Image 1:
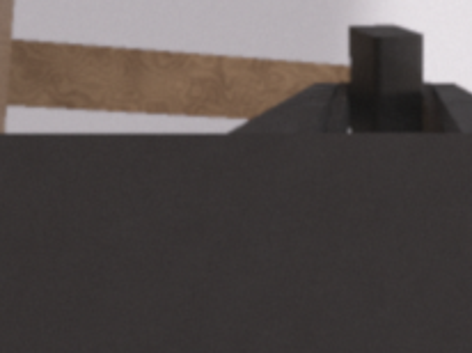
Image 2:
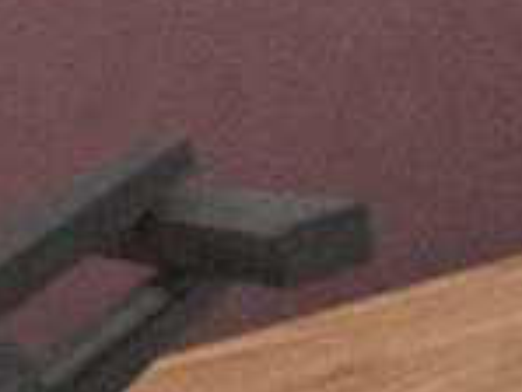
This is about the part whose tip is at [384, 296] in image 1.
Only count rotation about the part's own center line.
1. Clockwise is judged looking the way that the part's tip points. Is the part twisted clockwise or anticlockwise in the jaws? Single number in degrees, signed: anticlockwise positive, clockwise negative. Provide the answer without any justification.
18
